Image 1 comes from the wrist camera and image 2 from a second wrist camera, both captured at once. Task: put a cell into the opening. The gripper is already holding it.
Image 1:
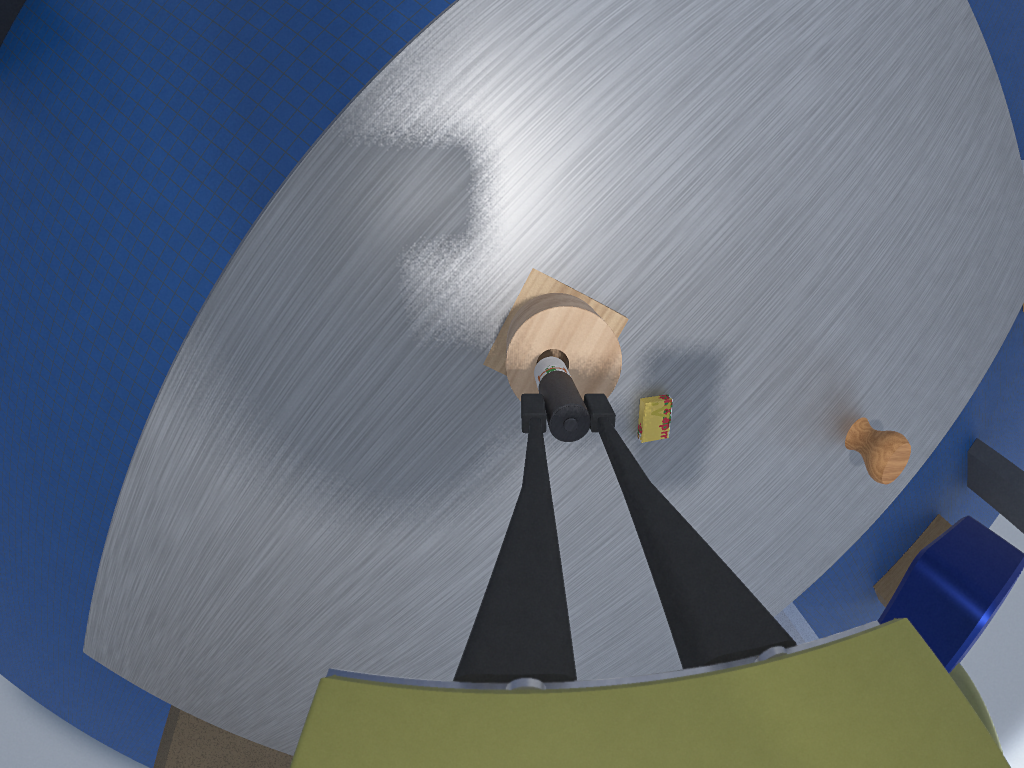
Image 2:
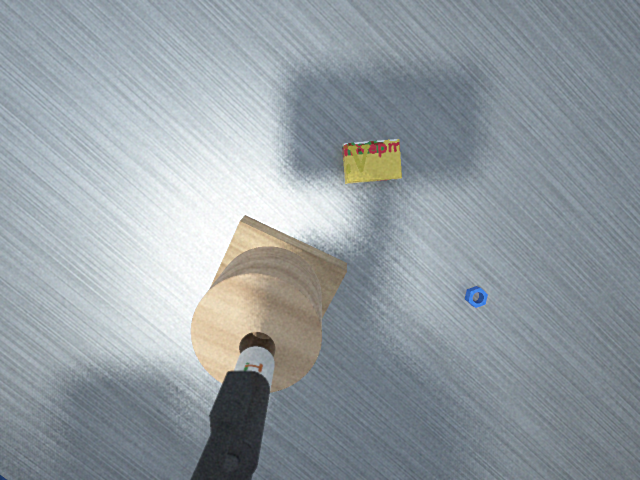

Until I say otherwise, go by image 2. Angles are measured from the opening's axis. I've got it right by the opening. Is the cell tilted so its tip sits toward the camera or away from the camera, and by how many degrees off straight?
Tip away from the camera, 3.5°
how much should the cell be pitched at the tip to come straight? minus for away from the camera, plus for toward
+3.5°
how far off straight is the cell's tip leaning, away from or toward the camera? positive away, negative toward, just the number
+3.5°
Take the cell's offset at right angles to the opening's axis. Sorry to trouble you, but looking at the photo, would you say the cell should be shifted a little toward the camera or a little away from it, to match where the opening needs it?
toward
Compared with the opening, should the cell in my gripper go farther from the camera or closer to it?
It should go closer to the camera.
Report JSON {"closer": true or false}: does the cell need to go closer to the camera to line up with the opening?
{"closer": true}
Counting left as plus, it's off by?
-1 mm
